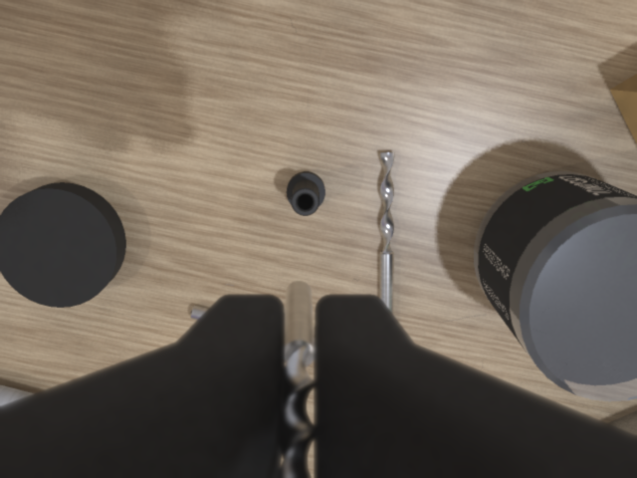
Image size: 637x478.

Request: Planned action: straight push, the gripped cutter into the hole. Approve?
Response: Yes. It's lined up and straight, so slide it straight in.
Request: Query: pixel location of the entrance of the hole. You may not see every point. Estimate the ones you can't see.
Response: (305, 202)
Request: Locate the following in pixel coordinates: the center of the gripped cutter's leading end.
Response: (298, 291)
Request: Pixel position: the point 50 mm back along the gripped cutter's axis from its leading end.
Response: (298, 443)
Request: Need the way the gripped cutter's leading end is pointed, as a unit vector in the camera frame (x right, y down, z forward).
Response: [-0.03, -0.29, 0.96]
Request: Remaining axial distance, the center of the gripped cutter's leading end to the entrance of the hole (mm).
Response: Unclear from nearly end-on: probably 78 to 100 mm. A look from the side would help.
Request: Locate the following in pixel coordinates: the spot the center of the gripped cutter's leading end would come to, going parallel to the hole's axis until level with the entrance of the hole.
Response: (305, 202)
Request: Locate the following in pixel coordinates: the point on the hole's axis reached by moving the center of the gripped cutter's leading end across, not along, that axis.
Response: (298, 291)
